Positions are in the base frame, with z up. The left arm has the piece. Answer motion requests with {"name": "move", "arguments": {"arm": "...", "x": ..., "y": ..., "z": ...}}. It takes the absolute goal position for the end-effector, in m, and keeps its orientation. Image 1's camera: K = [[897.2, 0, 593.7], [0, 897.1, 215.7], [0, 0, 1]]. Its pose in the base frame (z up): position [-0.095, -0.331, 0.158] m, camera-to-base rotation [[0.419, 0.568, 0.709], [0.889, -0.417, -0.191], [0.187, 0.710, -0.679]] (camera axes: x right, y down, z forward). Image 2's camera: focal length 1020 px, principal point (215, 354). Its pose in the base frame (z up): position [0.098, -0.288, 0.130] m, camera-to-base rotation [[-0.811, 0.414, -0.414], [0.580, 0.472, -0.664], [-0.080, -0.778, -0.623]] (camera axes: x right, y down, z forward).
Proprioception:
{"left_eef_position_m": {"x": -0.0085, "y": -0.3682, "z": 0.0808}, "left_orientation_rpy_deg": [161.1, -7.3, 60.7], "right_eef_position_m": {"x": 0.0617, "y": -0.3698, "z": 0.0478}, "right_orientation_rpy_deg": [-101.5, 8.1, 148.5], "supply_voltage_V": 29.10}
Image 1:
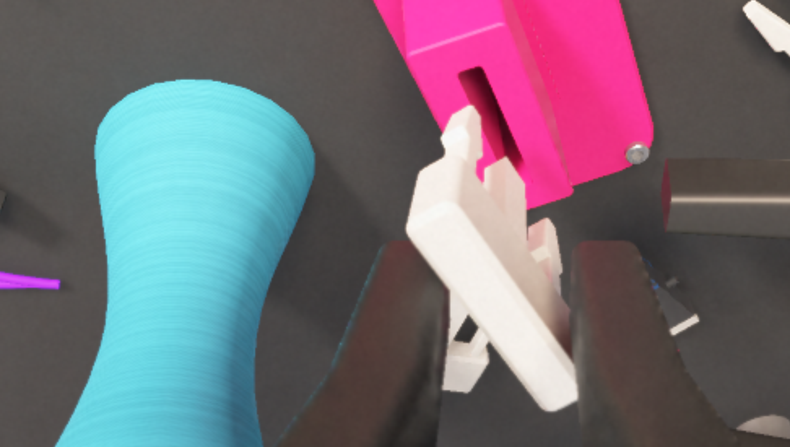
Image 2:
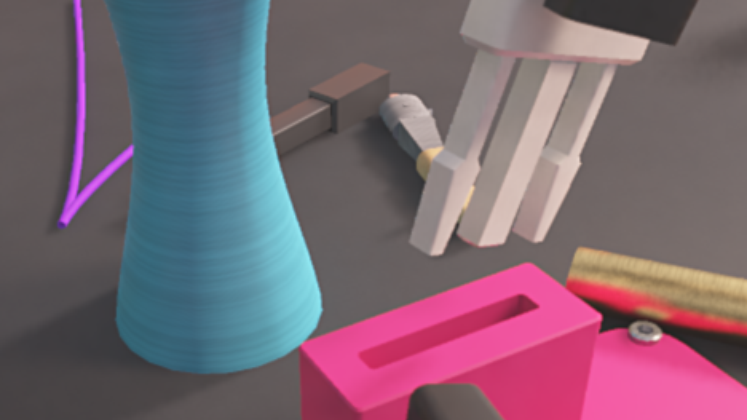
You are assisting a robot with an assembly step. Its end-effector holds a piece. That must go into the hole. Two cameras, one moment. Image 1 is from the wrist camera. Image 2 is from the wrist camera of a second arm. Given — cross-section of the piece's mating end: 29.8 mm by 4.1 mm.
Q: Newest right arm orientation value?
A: [-101.5, 8.1, 148.5]
